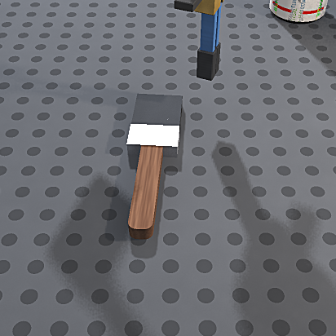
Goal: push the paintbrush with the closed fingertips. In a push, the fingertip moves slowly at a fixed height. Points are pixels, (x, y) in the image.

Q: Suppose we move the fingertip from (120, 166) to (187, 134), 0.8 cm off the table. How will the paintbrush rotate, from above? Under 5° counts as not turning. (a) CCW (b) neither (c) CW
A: a
